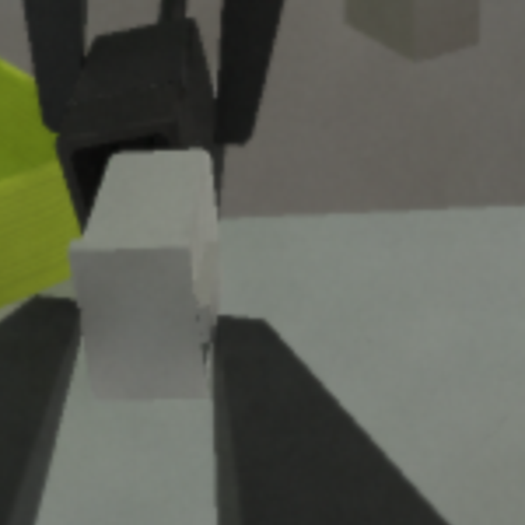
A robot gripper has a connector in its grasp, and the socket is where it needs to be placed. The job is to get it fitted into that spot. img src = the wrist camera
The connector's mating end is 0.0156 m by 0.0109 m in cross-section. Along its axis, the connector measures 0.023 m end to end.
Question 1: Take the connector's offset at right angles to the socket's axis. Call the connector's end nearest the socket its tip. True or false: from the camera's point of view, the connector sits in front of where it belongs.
True
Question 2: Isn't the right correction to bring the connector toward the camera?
No
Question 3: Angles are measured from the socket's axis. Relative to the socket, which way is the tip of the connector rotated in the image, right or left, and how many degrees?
Right, 2.0 degrees
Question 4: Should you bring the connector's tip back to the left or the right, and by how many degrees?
The left, 2.0°
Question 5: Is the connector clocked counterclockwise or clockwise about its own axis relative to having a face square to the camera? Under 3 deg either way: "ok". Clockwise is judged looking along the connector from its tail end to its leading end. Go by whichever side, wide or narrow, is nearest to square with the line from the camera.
Counterclockwise
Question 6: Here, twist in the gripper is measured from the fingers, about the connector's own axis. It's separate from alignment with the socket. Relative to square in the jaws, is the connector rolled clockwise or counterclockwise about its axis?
Counterclockwise
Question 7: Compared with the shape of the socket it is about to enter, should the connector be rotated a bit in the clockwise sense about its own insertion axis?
No
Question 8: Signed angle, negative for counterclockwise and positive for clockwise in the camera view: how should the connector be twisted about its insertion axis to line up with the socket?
-7.5°
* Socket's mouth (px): x=134, y=204
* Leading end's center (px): x=167, y=214
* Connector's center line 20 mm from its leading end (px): x=143, y=312
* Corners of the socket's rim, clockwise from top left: x=67, y=150, x=166, y=131, x=200, y=256, x=105, y=273
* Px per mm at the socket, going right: 9.0
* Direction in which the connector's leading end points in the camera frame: [0.10, -0.42, 0.90]
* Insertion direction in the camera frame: [0.06, -0.42, 0.91]
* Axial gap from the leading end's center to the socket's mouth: 4 mm
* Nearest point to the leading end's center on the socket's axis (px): x=131, y=219
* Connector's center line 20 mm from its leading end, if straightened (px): x=150, y=311
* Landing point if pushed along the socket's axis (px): x=170, y=199
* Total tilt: 2.1 deg
